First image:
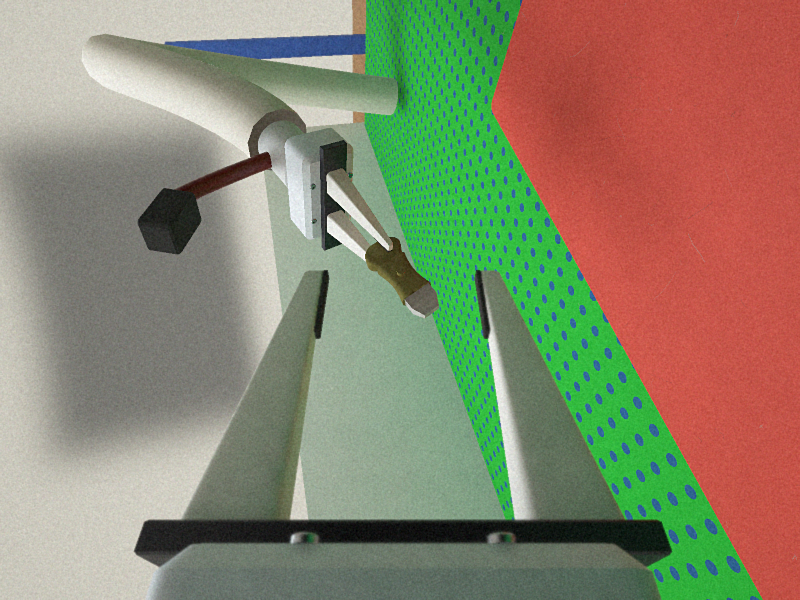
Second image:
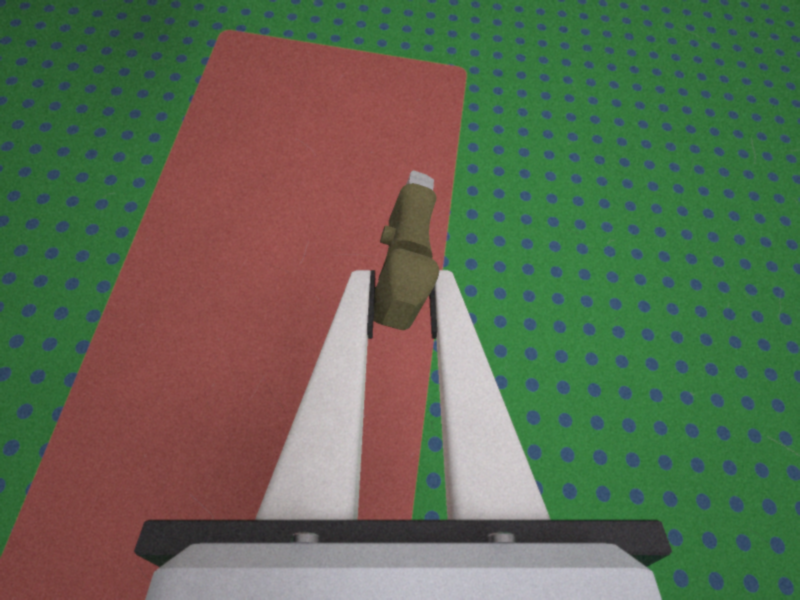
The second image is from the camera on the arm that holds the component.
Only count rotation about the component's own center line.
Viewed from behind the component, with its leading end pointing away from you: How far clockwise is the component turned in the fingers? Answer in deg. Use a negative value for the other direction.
18
